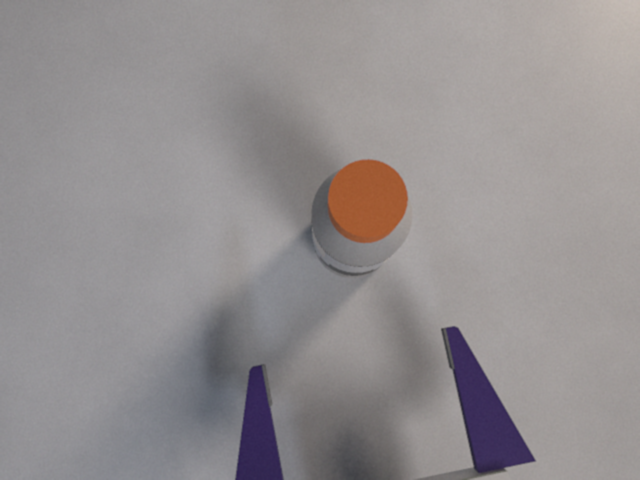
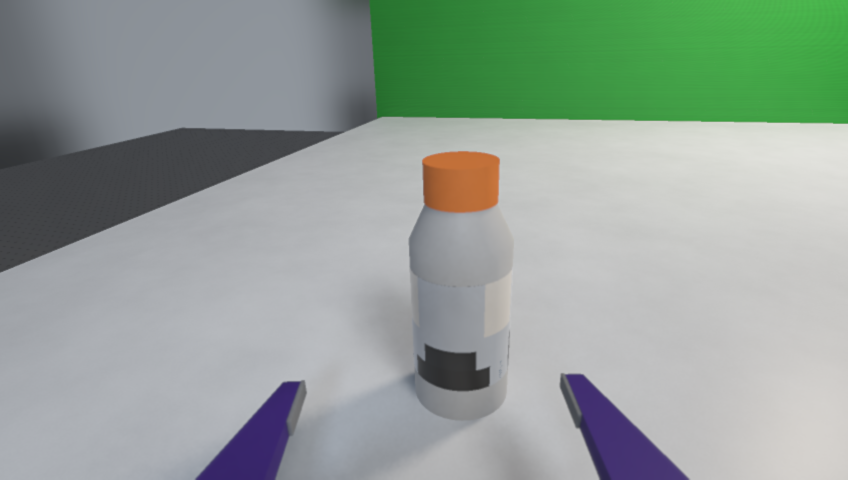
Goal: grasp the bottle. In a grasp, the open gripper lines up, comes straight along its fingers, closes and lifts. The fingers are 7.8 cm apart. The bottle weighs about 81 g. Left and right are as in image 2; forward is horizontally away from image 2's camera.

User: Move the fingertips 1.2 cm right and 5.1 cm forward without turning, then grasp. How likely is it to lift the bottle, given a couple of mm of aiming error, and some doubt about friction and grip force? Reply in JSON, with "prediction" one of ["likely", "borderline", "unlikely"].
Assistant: {"prediction": "likely"}

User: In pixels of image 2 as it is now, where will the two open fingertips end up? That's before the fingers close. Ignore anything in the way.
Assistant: (363, 300) and (555, 295)

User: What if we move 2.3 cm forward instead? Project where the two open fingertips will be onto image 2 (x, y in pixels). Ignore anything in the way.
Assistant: (320, 341) and (541, 336)

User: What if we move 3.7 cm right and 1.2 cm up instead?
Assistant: (424, 351) and (687, 344)

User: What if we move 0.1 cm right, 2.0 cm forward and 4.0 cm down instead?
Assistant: (333, 434) and (539, 429)

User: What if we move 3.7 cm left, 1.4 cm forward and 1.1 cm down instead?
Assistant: (210, 387) and (437, 381)
